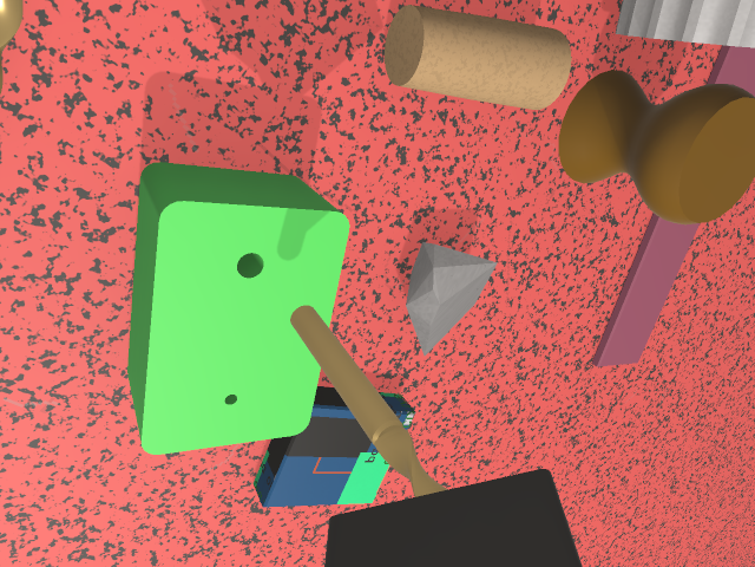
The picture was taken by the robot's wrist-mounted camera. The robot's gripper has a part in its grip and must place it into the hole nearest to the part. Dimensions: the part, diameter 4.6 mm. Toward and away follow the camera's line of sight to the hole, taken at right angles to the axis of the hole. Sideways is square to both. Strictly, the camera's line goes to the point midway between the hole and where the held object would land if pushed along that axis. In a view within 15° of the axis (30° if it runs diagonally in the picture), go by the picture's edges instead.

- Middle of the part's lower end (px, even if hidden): [302, 315]
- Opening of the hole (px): [250, 265]
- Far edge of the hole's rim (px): [257, 275]
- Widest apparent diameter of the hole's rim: 28 px
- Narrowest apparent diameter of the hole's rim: 24 px
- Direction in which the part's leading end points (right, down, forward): [-0.47, -0.47, 0.75]
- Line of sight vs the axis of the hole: 29°
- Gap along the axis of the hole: 11.1 mm
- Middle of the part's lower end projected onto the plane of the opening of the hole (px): [281, 287]
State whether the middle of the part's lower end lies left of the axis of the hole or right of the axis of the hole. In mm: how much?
Right, 2.2 mm
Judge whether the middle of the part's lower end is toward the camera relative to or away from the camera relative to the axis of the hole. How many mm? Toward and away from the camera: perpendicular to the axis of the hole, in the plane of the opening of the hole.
Away, 7.4 mm
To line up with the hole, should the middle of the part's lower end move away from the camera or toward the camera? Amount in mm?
Toward, 7.4 mm
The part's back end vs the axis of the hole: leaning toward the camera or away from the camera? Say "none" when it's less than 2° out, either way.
Away
